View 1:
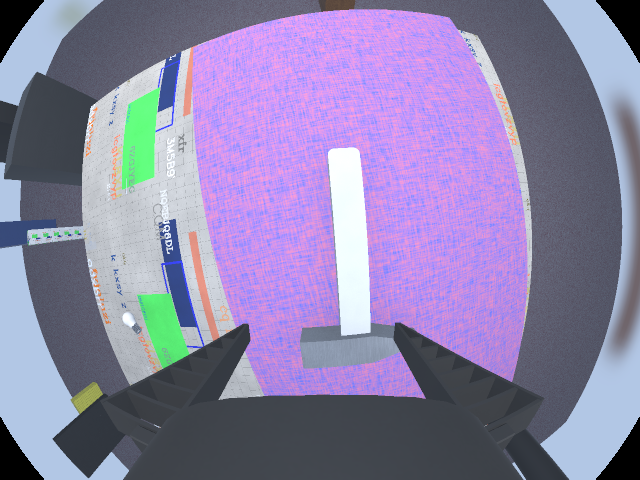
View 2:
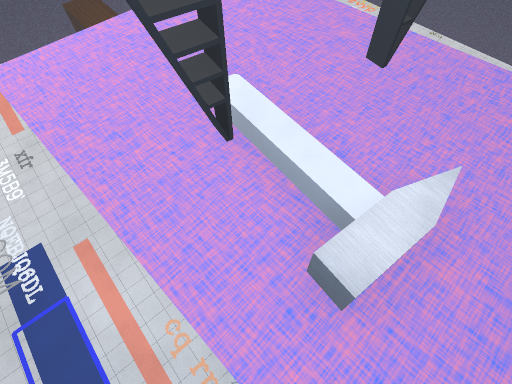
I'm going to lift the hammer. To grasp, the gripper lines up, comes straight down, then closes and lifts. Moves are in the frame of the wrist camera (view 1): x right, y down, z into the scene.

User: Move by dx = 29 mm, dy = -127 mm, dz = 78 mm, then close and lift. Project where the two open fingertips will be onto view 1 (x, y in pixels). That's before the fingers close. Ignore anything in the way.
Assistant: [305, 163] and [396, 165]

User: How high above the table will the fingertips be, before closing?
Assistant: 13 mm

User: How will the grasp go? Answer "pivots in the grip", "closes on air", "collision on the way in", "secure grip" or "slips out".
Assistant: pivots in the grip

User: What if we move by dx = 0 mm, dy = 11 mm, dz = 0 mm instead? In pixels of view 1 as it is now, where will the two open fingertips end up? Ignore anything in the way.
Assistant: [251, 347] and [392, 347]

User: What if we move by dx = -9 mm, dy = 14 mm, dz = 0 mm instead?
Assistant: [237, 350] and [378, 352]

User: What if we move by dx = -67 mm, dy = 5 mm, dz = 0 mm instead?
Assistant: [164, 326] and [282, 341]

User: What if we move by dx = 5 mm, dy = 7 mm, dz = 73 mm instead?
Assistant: [279, 309] and [374, 308]

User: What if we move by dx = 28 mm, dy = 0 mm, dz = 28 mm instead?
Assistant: [299, 319] and [417, 314]

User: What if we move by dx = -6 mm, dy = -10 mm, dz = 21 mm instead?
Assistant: [249, 307] and [377, 307]

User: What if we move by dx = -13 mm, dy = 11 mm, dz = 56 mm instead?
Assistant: [254, 318] and [357, 319]

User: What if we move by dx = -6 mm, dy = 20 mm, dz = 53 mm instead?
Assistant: [263, 329] and [366, 329]
